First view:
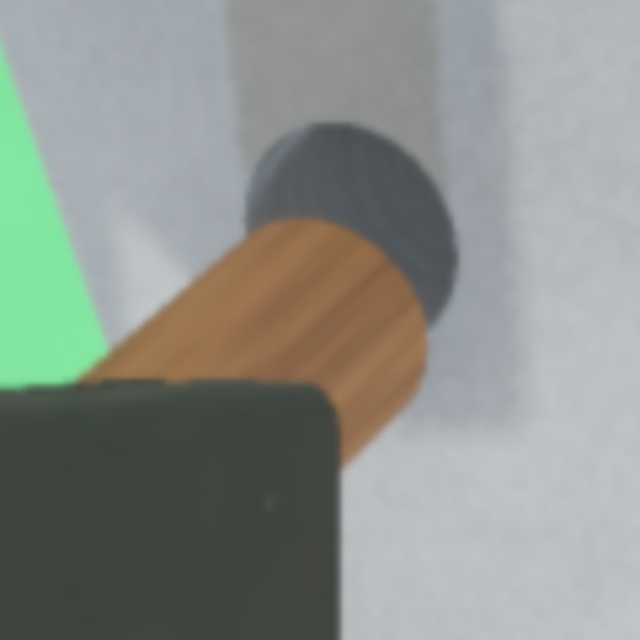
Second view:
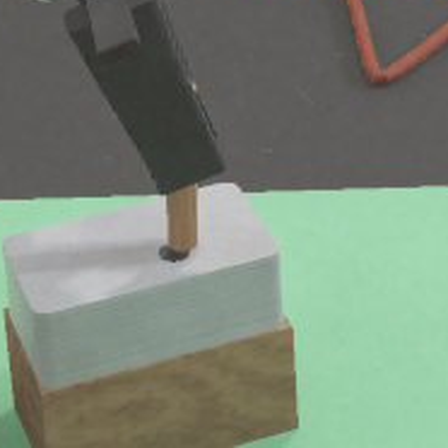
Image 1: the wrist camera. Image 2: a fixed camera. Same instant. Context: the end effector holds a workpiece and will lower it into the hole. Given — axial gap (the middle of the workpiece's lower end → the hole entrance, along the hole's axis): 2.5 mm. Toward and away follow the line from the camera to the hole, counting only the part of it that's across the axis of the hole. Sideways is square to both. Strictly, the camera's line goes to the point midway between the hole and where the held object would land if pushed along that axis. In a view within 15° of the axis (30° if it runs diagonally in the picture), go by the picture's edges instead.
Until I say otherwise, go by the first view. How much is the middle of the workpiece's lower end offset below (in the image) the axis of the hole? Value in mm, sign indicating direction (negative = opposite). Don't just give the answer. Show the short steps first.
Tip at (328, 320), hole at (349, 238)
Gap along the axis ≈ 2.5 mm
Pushed straight in, it lands at (355, 302)
Its miss has a component of 57.8 px toward the bottom of the picture
Scale that way ≈ 22.36 px/mm
Offset = 57.8 / 22.36 = 2.6 mm
So: 2.6
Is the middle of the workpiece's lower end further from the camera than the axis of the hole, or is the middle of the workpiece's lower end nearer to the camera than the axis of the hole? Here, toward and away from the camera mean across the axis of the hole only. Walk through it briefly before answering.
The first view: tip at (328, 320), hole at (349, 238)
The second view: tip at (182, 245), hole at (174, 252)
Let g be the gap along the axis, d the offset away from the first view's camera, and s the offset downward in the first view
s ≈ 2.6 mm
In the first view it looks 2.7 mm out along the axis: 0.57 g + 0.82 d - 0.01 s = 2.7
In the second view it looks 2.1 mm out along the axis: 0.82 g - 0.48 d + 0.32 s = 2.1
Solving: g = 2.5 mm, d = 1.6 mm
So: Further
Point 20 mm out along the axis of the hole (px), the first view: (107, 387)
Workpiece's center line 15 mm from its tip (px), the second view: (182, 205)
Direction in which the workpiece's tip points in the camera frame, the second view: [0.03, 0.96, 0.26]
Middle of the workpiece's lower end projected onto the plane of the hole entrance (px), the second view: (183, 251)
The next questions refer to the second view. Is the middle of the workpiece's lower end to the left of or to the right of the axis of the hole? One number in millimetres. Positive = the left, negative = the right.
-3.0
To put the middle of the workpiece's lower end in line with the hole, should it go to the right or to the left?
Left
